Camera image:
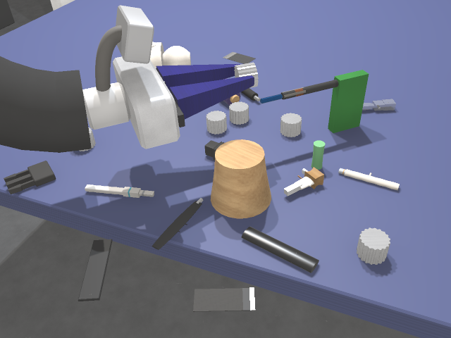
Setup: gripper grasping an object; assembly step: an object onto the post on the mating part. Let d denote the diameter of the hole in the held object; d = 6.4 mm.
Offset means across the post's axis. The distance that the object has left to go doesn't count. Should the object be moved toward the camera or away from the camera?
away from the camera

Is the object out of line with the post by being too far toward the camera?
Yes

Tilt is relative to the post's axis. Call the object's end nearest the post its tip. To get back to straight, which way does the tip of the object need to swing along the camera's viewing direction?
Away from the camera

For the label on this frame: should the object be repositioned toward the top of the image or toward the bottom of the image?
Bottom
